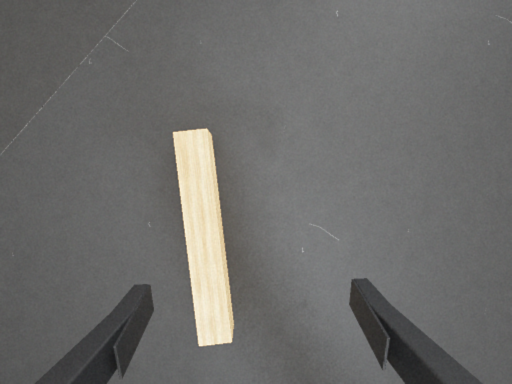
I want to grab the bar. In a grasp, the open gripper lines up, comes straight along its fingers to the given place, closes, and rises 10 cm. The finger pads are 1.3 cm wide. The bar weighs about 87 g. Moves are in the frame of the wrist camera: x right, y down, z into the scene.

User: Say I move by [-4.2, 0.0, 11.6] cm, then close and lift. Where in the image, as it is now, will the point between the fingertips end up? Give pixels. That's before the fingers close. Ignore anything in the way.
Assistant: [204, 244]

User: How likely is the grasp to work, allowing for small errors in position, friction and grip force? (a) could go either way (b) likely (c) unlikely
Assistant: b

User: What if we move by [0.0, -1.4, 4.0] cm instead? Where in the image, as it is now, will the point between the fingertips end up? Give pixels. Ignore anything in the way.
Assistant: [253, 243]

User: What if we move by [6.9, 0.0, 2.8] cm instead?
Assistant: [386, 275]

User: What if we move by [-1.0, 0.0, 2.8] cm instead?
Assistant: [233, 274]

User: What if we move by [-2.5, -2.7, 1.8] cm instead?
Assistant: [199, 224]
